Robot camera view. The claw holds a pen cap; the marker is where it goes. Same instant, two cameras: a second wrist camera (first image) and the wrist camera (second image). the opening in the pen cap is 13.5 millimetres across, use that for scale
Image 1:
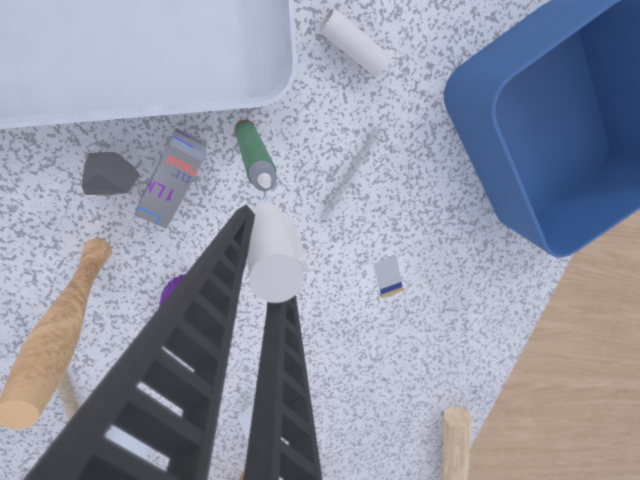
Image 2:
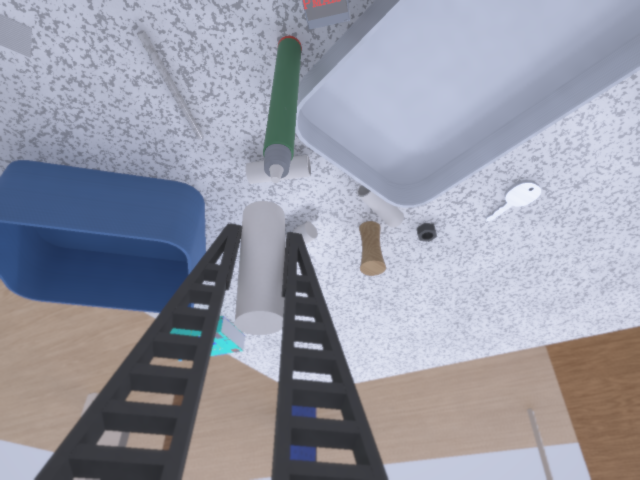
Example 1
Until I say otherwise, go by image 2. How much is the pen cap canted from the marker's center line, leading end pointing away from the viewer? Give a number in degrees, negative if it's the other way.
1
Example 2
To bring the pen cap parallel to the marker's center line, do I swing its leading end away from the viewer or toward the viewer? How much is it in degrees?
1° toward
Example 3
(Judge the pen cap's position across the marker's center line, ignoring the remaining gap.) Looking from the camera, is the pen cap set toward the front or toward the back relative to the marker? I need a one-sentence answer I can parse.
It is set toward the front.
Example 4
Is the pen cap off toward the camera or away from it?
toward
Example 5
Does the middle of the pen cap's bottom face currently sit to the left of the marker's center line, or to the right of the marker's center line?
Left
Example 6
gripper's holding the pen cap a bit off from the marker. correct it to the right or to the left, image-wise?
to the right
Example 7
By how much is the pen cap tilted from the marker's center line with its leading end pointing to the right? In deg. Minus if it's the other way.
-4
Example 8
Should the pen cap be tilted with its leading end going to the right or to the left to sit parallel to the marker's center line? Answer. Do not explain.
Right
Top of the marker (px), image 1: [266, 184]
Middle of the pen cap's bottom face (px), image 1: [265, 222]
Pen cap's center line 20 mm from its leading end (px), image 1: [269, 243]
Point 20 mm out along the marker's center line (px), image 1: [272, 200]
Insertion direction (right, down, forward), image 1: [-0.23, -0.43, 0.87]
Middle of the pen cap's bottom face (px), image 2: [263, 214]
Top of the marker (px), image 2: [275, 180]
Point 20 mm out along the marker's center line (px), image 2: [271, 214]
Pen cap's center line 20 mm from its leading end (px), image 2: [262, 256]
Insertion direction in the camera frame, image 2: [0.01, -0.78, 0.62]
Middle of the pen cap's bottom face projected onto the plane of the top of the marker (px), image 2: [269, 167]
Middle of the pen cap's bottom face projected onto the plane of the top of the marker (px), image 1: [258, 198]
